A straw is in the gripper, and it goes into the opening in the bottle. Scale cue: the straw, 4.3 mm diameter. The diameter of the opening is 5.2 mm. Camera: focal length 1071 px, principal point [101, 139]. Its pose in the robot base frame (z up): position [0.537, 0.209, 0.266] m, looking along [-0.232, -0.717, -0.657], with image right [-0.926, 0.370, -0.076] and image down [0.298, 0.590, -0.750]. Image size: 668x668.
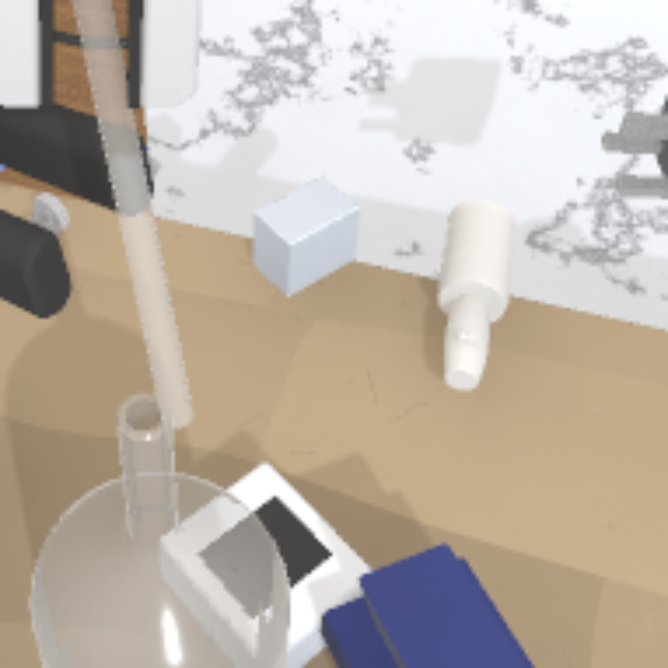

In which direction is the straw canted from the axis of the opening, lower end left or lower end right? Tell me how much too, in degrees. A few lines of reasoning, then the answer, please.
Lower end at [177, 417]
50 mm back along its center line: [106, 71]
If it were straight, that would be at [163, 137]
The difference has a component of 52.9 px left
At about 9.09 px/mm, that's 52.9 / 9.09 = 5.8 mm
Its top leans asin(5.8 / 50) = 7° that way, so its lower end points right
Answer: right, 7°

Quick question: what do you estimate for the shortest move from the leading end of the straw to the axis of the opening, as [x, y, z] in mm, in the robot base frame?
[2.6, -6.3, 0.0]

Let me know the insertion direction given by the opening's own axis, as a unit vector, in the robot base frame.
[0.00, 0.00, -1.00]

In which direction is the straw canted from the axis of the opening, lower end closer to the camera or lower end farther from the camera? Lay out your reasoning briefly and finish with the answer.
Lower end at [177, 417]
50 mm back along its center line: [106, 71]
If it were straight, that would be at [163, 137]
The difference has a component of 90.7 px farther from the camera
At about 5.75 px/mm, that's 90.7 / 5.75 = 15.8 mm
Its top leans asin(15.8 / 50) = 18° that way, so its lower end points closer to the camera
Answer: closer

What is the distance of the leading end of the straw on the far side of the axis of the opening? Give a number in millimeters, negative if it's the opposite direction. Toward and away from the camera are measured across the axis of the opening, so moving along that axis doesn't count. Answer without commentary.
-5.0

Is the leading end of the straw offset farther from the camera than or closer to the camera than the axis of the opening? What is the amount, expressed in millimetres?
closer, 5.0 mm

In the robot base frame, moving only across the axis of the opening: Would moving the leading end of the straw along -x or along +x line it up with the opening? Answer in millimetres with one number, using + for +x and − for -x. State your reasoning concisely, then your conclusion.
Move right ≈ -4.6 mm, along [-0.94, 0.35, 0.00]
Move farther from the camera ≈ 5.0 mm, along [-0.35, -0.94, 0.00]
x: -4.6 × -0.94 + 5.0 × -0.35 = 2.6 mm
Answer: 2.6

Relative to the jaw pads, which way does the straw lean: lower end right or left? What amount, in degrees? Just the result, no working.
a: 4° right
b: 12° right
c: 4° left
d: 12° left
b
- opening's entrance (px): [143, 415]
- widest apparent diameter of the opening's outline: 37 px
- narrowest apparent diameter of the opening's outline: 31 px
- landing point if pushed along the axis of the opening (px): [179, 444]
